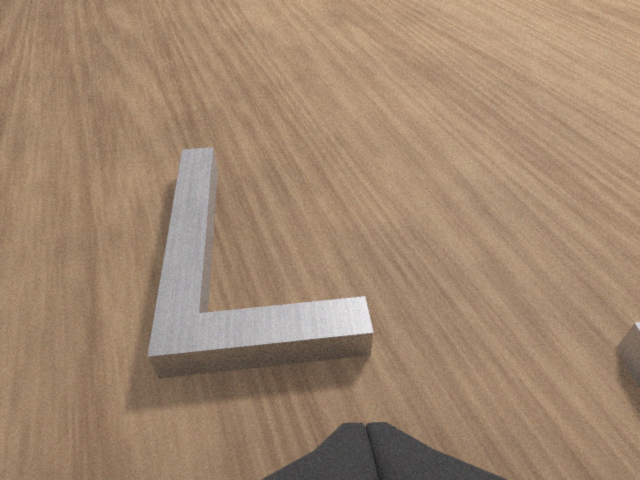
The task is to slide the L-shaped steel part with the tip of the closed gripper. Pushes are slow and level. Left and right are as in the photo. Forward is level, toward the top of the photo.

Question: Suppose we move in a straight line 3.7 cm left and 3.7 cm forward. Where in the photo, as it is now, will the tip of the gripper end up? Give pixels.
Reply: (246, 333)

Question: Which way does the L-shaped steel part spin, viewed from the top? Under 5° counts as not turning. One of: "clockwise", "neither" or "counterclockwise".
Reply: neither
